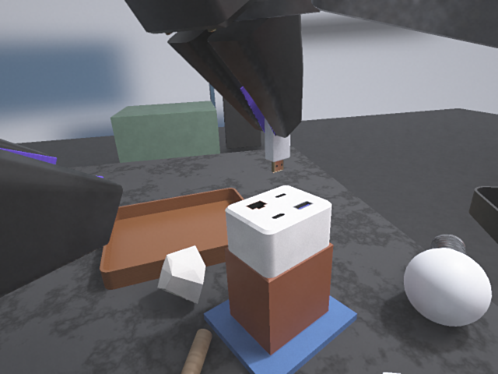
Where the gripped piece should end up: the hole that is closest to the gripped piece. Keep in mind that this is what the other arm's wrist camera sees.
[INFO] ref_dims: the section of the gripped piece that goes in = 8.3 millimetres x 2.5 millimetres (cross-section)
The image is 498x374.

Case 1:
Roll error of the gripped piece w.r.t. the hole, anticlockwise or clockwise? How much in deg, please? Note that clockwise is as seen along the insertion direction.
Hard to tell from this view: probably between 20.0° clockwise and 11.0° anticlockwise. A closer look or another angle would help.

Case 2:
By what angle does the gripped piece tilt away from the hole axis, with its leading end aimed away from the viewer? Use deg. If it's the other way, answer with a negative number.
-0.4

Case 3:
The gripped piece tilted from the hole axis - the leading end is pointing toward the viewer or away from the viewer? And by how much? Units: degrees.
0.4° toward

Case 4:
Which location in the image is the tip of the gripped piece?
[277, 170]

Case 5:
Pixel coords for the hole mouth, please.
[278, 216]

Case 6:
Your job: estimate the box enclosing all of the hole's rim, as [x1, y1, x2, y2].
[272, 213, 284, 218]

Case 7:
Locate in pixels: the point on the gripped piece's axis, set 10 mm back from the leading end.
[277, 153]

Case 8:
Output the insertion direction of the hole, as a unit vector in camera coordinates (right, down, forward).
[0.04, 0.92, 0.38]

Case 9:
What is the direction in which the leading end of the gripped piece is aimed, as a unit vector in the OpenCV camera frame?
[0.04, 0.93, 0.37]

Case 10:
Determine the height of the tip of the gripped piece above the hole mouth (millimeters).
28.4

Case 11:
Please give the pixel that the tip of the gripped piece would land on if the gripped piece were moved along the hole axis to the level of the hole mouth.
[278, 215]

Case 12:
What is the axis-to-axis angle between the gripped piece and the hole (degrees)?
0.6
